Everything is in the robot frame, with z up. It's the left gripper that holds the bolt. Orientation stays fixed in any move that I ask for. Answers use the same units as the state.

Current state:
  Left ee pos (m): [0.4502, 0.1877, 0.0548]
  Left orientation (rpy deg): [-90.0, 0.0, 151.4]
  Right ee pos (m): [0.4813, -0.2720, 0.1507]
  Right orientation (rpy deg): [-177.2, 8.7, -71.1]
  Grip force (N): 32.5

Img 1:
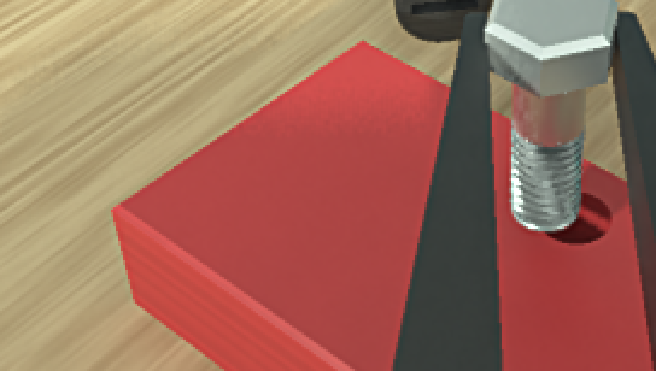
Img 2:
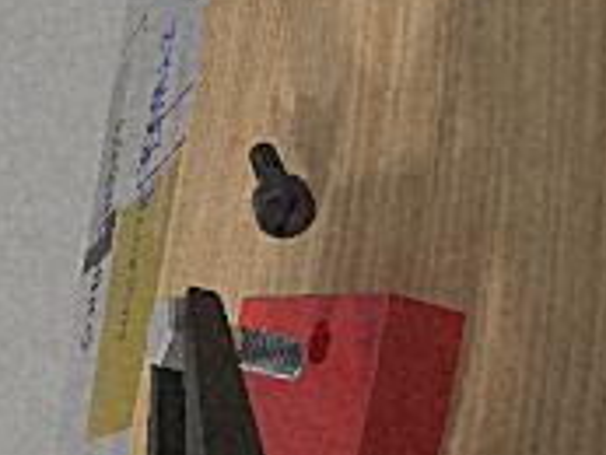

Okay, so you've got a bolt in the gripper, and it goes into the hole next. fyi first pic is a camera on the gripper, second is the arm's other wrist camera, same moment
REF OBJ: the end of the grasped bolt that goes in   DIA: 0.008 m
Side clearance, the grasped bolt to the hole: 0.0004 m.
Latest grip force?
32.5 N
